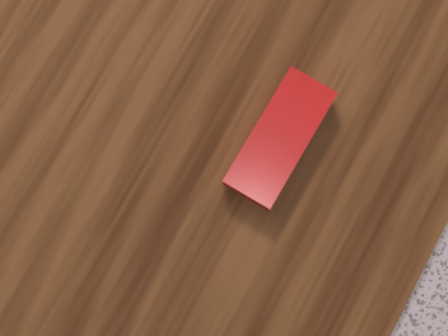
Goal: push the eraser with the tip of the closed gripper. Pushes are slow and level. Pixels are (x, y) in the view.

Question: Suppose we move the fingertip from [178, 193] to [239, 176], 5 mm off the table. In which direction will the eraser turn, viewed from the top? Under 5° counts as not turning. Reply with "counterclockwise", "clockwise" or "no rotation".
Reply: counterclockwise
